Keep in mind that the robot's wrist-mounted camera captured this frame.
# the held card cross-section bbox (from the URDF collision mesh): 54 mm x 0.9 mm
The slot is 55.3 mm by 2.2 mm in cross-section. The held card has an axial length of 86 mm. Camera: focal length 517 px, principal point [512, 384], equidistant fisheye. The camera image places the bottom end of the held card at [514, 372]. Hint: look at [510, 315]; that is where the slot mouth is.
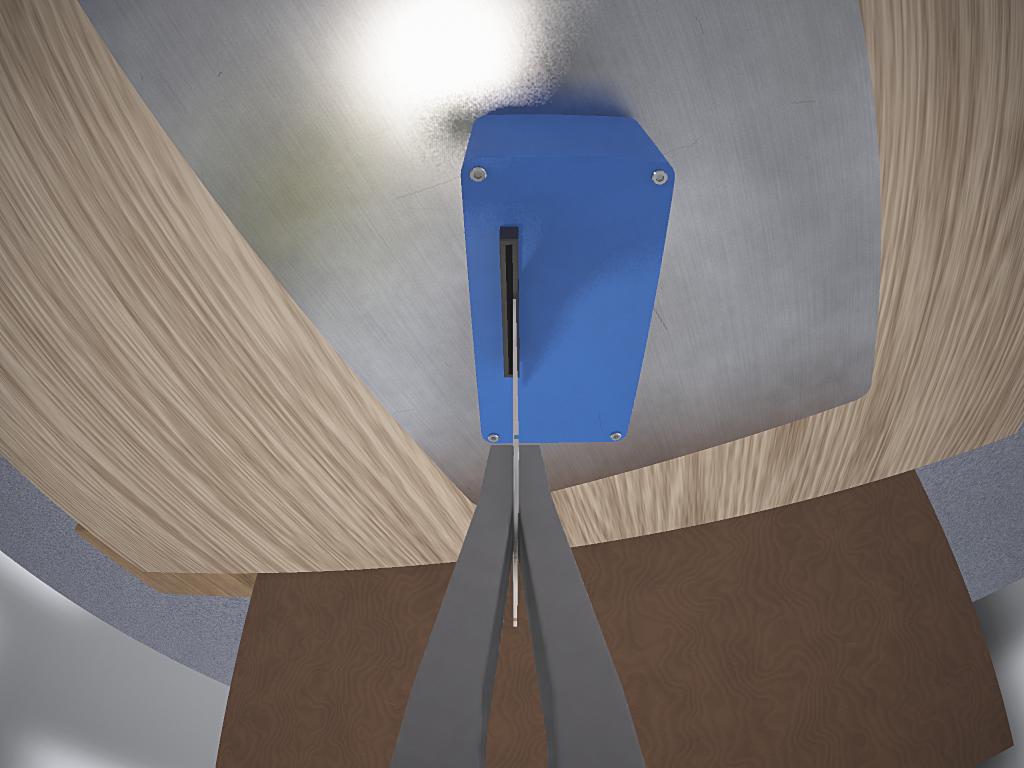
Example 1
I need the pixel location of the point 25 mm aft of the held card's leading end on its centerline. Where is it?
[514, 408]

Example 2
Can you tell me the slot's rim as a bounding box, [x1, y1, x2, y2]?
[505, 245, 514, 374]

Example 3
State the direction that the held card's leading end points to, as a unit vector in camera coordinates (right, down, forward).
[0.00, -0.47, 0.88]

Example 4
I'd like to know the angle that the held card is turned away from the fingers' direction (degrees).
0

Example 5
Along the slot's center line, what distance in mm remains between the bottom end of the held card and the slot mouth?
9.1 mm

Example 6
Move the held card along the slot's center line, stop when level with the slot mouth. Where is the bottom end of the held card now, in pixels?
[514, 355]

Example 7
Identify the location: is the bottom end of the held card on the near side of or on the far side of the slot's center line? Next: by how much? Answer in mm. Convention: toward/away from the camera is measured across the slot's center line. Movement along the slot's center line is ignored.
17.9 mm to the far side

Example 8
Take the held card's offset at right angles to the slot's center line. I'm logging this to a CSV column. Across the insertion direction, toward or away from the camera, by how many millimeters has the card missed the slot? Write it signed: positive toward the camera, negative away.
-17.9

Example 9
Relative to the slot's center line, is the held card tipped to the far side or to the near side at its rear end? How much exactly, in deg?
16° to the near side

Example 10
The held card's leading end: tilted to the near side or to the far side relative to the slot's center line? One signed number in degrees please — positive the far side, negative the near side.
16

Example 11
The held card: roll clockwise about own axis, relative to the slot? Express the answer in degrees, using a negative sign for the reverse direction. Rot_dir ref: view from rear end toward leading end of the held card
1

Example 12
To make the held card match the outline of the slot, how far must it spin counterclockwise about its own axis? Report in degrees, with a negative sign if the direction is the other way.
1
